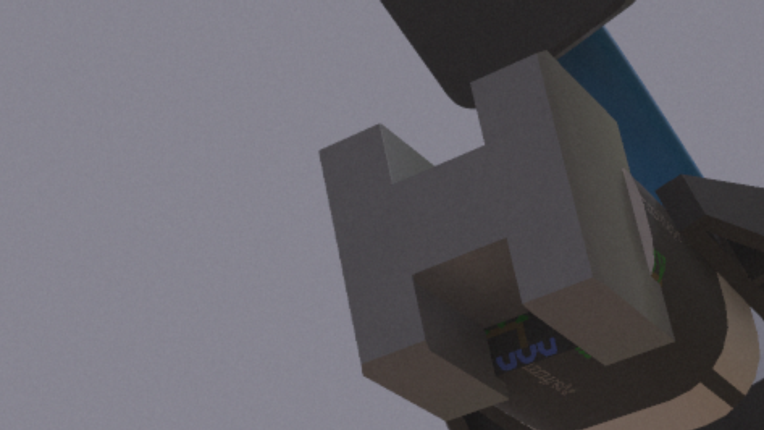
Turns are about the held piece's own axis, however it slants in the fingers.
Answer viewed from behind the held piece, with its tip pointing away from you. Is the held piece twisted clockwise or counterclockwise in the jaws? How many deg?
13.5 degrees counterclockwise
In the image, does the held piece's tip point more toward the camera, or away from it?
toward
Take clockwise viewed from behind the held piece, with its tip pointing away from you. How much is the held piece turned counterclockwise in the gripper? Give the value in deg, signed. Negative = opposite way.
+13.5
